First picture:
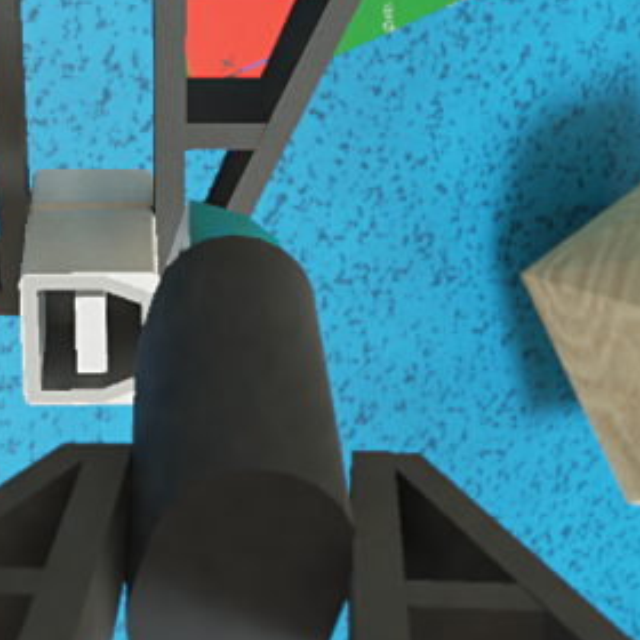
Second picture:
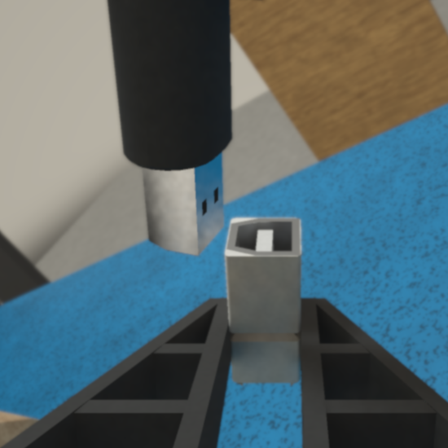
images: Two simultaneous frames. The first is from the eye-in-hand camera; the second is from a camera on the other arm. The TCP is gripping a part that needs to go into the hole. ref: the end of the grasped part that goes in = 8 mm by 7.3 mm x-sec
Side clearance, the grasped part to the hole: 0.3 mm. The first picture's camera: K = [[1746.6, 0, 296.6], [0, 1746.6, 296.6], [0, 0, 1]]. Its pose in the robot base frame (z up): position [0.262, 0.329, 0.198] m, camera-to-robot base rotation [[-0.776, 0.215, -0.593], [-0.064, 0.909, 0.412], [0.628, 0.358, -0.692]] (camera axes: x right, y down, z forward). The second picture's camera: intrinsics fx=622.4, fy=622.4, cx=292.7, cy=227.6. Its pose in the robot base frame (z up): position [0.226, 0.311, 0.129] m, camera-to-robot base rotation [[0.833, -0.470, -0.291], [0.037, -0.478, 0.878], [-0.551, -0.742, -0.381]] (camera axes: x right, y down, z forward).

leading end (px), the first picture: x=220, y=259
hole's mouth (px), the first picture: x=90, y=339
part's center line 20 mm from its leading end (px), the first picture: x=228, y=388
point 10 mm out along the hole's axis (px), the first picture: x=89, y=401
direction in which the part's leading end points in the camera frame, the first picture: [-0.07, -0.42, 0.90]
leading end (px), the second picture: x=185, y=237
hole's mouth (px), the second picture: x=264, y=236
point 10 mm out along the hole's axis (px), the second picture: x=262, y=171
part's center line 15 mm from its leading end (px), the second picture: x=178, y=124
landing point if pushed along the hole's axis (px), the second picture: x=188, y=268
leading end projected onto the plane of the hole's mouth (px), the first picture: x=216, y=235
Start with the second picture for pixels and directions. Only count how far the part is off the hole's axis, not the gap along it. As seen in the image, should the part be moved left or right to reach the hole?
Right
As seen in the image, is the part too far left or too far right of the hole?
Too far left
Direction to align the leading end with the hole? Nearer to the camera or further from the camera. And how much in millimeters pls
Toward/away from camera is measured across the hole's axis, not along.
7.3 mm further
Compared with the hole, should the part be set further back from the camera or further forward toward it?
Further back
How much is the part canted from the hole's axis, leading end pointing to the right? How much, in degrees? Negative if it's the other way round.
-2
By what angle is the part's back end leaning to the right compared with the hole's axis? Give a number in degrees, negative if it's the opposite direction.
2
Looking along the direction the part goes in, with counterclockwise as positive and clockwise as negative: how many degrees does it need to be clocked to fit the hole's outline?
17°
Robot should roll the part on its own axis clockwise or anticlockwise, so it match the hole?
anticlockwise
